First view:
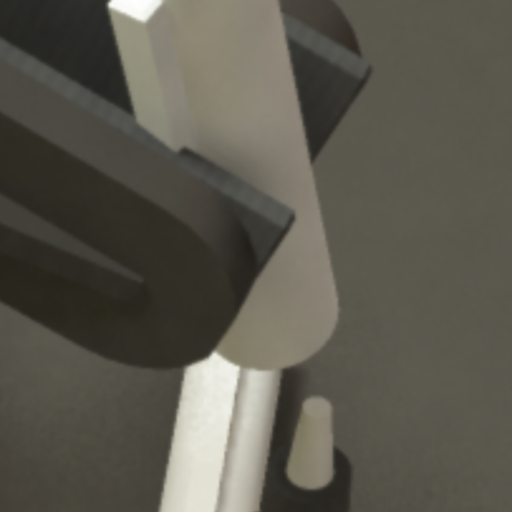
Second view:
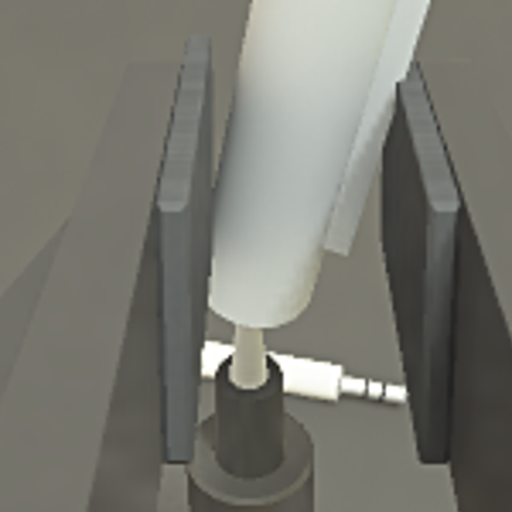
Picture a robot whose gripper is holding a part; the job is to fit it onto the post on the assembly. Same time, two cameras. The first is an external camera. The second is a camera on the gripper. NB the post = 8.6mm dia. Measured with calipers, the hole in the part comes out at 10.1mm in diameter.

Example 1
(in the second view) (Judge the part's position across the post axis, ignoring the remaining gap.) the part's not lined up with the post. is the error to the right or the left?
to the right

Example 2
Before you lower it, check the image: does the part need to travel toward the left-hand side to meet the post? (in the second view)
Yes

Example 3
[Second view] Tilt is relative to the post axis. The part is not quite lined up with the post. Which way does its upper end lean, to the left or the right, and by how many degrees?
To the right, 9.1°

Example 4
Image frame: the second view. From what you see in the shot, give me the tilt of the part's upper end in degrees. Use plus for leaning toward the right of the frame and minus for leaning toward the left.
9.1°

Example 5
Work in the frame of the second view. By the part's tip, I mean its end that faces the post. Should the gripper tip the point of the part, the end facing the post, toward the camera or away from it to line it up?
Toward the camera

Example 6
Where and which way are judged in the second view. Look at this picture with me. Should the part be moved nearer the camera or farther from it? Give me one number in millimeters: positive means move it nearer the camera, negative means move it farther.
-4.8 mm

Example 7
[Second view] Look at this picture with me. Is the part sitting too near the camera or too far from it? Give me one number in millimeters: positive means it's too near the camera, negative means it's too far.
+4.8 mm

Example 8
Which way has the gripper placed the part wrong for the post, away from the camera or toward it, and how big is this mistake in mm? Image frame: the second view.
Toward the camera, 4.8 mm.
